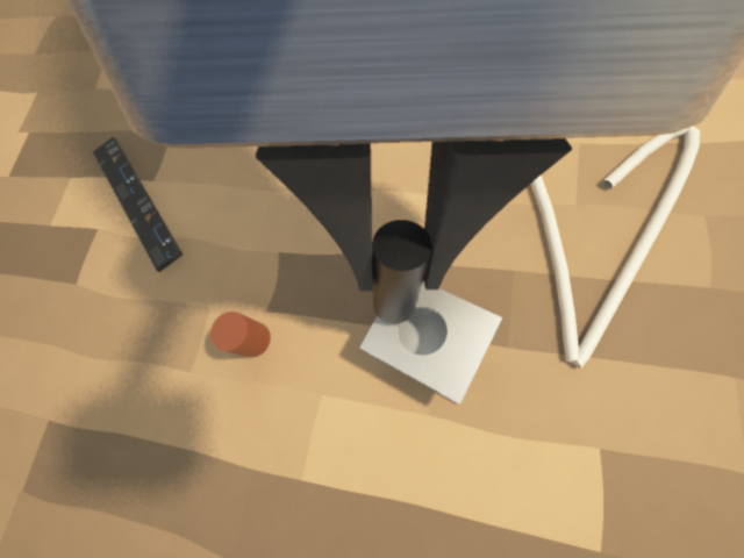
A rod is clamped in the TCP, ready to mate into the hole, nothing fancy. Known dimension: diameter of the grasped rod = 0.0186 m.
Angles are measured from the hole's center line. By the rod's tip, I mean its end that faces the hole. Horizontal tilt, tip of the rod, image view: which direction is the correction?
Right

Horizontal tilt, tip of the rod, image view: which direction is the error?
Left

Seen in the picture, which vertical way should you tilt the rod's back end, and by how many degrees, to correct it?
Down, 8°

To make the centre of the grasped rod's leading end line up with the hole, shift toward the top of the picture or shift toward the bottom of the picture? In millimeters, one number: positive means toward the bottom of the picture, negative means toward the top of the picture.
12

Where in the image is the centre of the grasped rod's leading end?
(394, 303)

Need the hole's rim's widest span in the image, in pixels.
50

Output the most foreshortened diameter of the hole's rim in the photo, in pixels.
48

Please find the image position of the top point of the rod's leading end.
(393, 283)

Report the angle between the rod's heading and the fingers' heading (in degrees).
16

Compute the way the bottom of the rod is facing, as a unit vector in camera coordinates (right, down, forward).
[0.02, 0.42, 0.91]

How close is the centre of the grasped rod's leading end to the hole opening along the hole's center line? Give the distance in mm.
Hard to tell from nearly end-on: about 0 to 10 mm. A side view would settle it.

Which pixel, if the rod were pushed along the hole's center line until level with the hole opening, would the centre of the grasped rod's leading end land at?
(395, 304)

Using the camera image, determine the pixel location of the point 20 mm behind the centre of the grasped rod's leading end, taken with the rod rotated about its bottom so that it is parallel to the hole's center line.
(388, 289)
